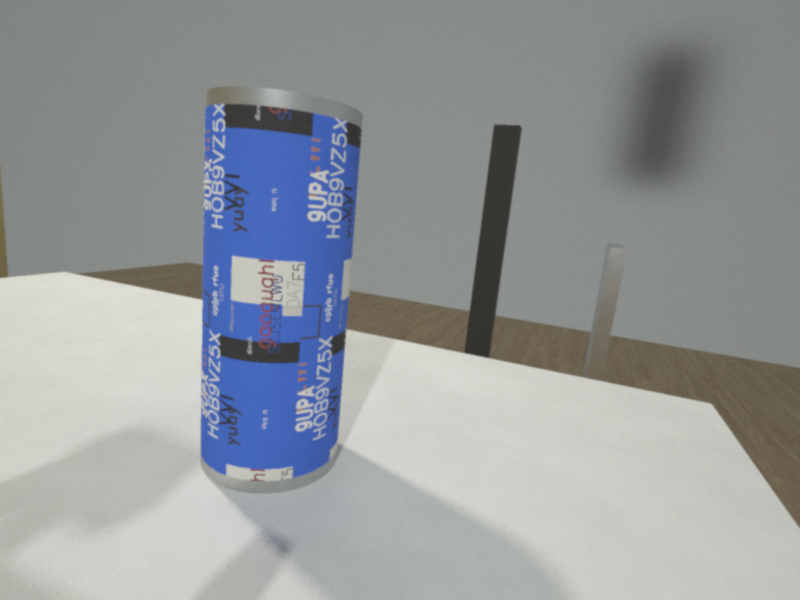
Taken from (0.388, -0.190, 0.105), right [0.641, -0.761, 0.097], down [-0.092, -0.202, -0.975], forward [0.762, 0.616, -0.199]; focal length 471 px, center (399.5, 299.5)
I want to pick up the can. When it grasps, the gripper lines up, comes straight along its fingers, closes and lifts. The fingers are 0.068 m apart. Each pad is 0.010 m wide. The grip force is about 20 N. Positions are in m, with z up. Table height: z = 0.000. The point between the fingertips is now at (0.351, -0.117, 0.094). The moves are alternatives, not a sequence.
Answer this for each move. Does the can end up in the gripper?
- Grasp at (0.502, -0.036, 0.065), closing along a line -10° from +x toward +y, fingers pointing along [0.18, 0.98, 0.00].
Yes.
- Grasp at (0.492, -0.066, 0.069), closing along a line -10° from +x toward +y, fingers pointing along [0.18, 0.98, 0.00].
No.
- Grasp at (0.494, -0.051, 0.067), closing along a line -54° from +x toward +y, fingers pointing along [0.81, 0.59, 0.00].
Yes.
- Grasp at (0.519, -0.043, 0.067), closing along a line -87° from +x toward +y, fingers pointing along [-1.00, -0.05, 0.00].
No.
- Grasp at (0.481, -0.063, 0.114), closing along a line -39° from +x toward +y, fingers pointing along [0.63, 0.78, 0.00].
No.
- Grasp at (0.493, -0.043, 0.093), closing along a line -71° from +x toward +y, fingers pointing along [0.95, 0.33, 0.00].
Yes.
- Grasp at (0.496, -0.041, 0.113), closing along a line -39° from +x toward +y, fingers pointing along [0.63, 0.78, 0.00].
Yes.
